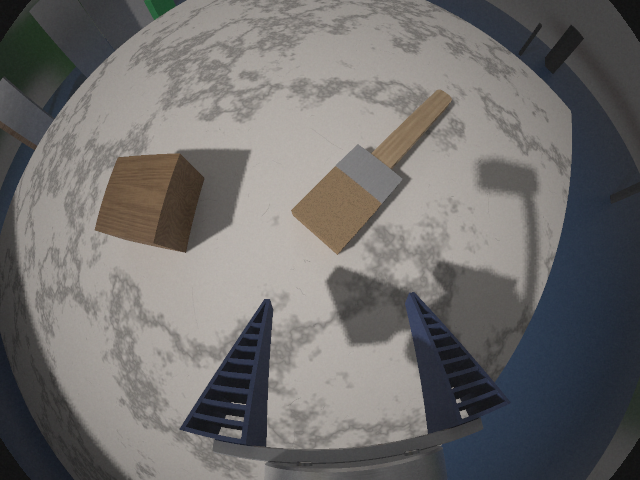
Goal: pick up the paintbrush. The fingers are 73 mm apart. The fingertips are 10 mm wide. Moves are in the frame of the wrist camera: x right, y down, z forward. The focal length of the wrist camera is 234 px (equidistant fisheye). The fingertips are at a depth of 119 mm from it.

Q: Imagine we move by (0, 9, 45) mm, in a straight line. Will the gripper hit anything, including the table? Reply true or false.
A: true
